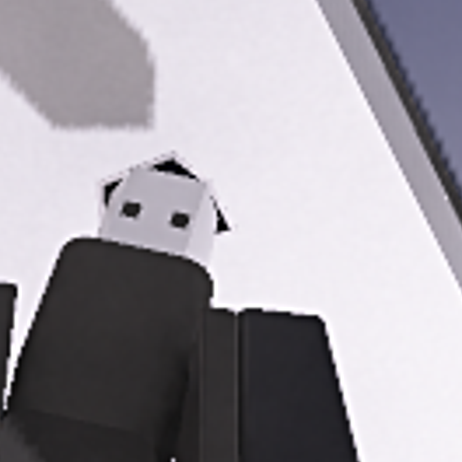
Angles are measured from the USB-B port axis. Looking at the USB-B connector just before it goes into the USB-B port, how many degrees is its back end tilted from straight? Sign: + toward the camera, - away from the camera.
-2°
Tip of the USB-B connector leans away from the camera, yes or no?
No
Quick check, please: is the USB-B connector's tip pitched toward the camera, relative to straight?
Yes
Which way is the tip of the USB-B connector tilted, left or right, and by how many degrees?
Right, 10 degrees
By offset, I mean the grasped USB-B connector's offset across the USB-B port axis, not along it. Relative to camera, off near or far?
Near
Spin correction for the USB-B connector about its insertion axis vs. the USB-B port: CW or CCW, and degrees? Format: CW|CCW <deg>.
CCW 34
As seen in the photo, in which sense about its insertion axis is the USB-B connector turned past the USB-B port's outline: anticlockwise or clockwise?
clockwise
